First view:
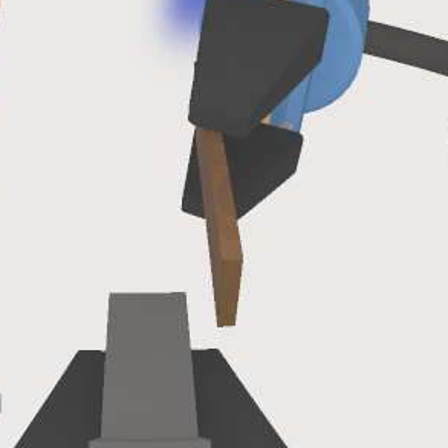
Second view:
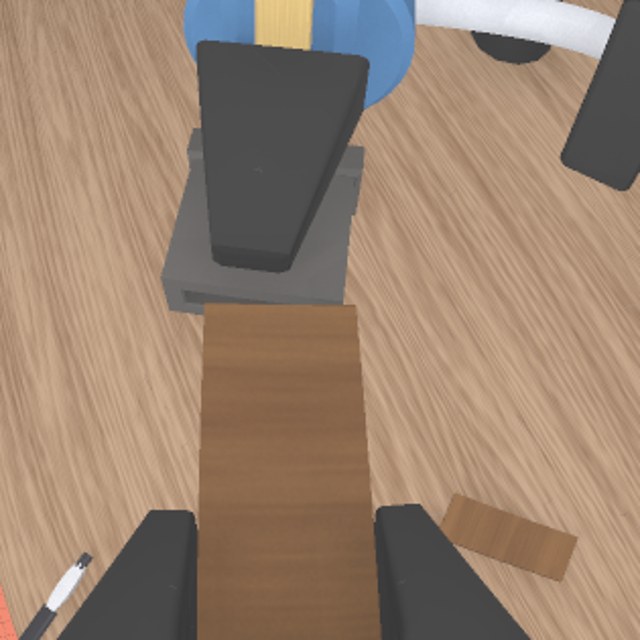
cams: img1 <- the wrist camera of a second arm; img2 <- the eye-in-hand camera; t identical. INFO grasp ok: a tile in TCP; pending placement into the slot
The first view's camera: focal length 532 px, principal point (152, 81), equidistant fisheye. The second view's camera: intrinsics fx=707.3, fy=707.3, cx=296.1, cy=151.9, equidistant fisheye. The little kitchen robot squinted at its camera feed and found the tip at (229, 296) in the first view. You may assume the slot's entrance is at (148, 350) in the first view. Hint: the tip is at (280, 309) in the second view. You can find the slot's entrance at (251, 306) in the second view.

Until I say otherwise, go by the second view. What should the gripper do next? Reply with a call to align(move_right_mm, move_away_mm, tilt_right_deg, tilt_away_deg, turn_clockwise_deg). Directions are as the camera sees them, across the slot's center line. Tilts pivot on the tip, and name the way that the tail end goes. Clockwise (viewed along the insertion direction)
align(-5.3, 17.8, -9, 1, -3)
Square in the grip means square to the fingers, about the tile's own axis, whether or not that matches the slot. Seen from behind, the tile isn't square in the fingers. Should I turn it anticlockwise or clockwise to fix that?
anticlockwise
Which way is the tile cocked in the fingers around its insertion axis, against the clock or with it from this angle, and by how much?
With the clock, 4°
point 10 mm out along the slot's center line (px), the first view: (147, 314)
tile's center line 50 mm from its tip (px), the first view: (208, 146)
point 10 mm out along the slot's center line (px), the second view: (243, 351)
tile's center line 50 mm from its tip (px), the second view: (287, 600)
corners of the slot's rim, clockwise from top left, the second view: (183, 291), (320, 308), (319, 321), (186, 304)
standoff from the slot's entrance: 0.0087 m
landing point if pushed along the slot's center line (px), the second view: (286, 267)
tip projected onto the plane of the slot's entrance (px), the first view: (234, 327)
